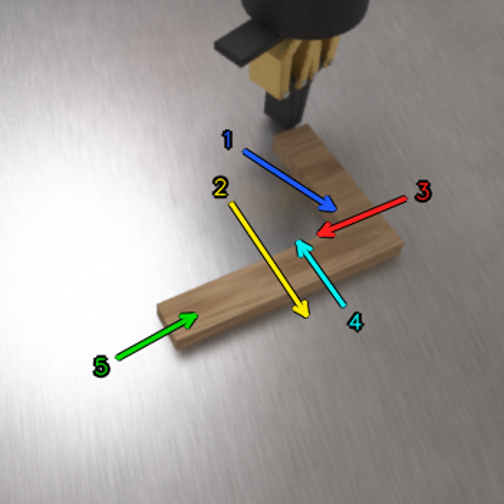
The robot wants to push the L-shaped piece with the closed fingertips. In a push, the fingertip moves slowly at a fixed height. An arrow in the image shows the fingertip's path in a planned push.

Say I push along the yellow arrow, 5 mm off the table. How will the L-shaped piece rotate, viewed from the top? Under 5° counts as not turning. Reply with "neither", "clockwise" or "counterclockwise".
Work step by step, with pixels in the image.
The push goes from (231, 203) to (306, 314).
In the image, it goes mostly down.
The center of mass is at (297, 240).
The push's line passes left of the center of mass.
Pushing down, left of the center of mass, turns it counterclockwise.
Answer: counterclockwise
